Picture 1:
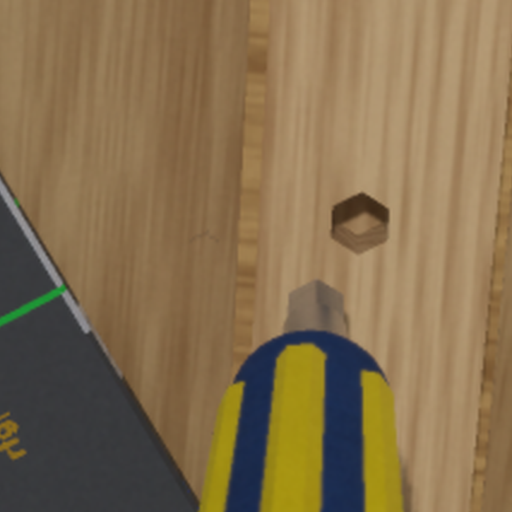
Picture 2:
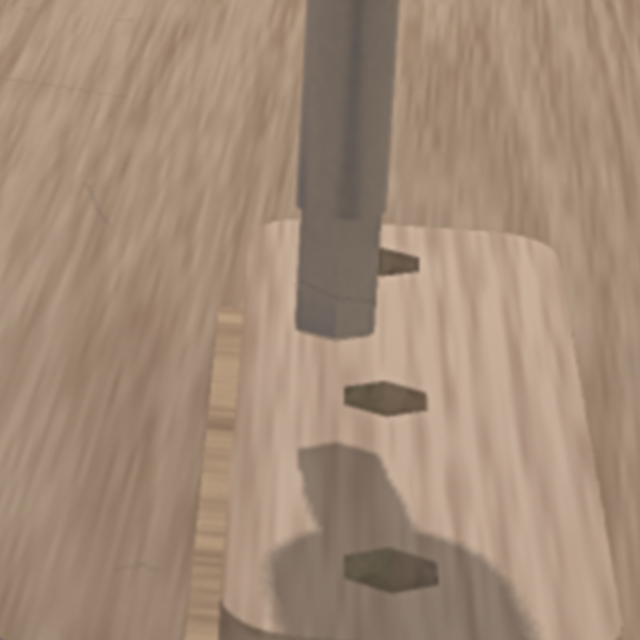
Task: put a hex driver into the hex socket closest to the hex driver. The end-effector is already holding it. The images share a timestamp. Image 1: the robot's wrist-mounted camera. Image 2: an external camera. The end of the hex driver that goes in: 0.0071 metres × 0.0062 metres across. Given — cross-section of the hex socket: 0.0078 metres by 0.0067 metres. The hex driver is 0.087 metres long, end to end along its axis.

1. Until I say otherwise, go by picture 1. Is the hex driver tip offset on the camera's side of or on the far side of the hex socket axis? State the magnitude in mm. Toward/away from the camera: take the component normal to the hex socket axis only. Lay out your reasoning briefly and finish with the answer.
Picture 1: tip at [315, 307], hex socket at [360, 223]
Picture 2: tip at [333, 327], hex socket at [385, 398]
Let g be the gap along the axis, d the offset away from picture 1's camera, and s the offset to the right in picture 1
s ≈ -5.2 mm
In picture 1 it looks 9.3 mm out along the axis: 0.27 g + 0.96 d + 0.04 s = 9.3
In picture 2 it looks 5.1 mm out along the axis: 0.93 g - 0.38 d + 0.04 s = 5.1
Solving: g = 8.7 mm, d = 7.4 mm
=> 7.4 mm to the far side

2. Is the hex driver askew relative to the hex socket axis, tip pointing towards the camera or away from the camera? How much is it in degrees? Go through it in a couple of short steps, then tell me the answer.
If it were straight, the hex driver would be seen about 18° from end-on
It's seen about 17° from end-on
Its rear end leans 18 - 17 = 1° towards the camera, so its tip points away from the camera
=> 1° away

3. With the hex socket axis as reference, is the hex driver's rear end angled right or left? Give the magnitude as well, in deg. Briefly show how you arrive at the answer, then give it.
Tip at [315, 307]
50 mm back along its center line: [307, 471]
If it were straight, that would be at [310, 484]
The difference has a component of 2.7 px left
At about 11.21 px/mm, that's 2.7 / 11.21 = 0.2 mm
Its rear end leans asin(0.2 / 50) = 0° that way
=> 0°

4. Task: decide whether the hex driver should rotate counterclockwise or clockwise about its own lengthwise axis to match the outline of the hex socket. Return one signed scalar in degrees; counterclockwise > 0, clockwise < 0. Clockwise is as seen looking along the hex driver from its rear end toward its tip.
-1
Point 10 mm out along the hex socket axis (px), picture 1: [361, 247]
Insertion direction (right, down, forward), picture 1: [0.01, -0.31, 0.95]
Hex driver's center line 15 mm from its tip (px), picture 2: [344, 142]
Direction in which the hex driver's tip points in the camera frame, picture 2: [-0.03, 0.97, 0.24]
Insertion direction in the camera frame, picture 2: [-0.04, 0.96, 0.27]
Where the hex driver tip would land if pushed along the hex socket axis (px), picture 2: [326, 432]
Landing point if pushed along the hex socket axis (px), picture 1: [316, 284]

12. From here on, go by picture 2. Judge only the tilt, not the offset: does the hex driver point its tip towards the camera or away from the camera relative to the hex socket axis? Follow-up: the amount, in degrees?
1° towards

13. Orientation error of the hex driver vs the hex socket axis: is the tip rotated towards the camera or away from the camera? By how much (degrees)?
1° towards

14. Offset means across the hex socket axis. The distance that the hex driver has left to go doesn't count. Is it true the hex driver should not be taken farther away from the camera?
No

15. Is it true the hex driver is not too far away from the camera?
Yes
